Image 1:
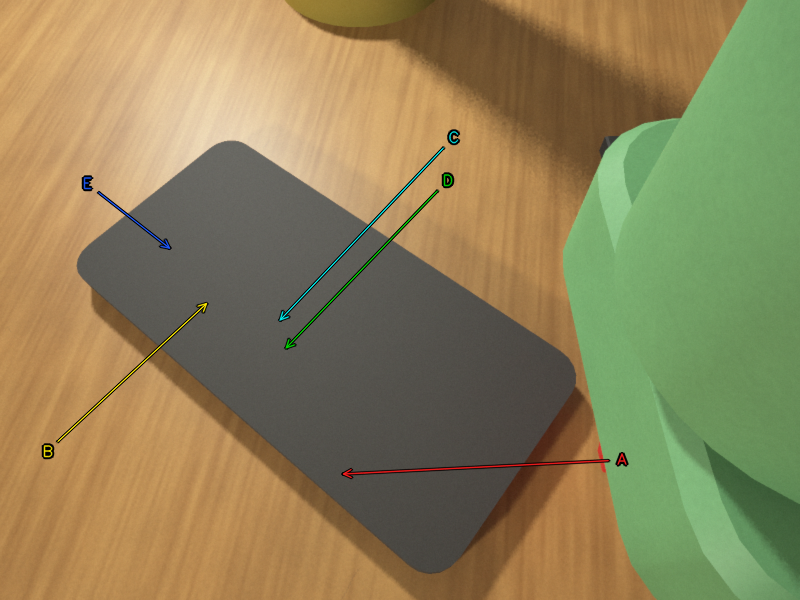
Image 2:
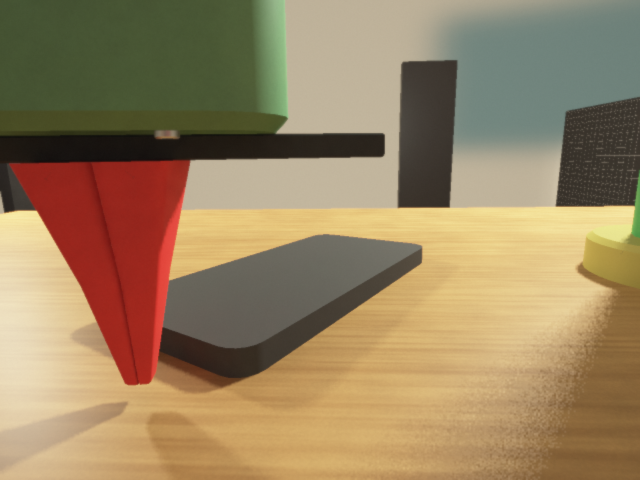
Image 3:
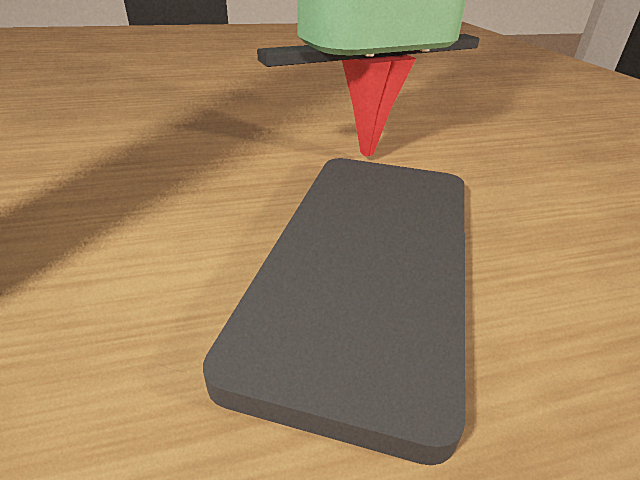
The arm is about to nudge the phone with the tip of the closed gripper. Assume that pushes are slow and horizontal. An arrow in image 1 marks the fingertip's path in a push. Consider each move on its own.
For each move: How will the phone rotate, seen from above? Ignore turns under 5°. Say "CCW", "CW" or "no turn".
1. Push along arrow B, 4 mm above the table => CW
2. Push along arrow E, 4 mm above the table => no turn
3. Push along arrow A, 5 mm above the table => CW
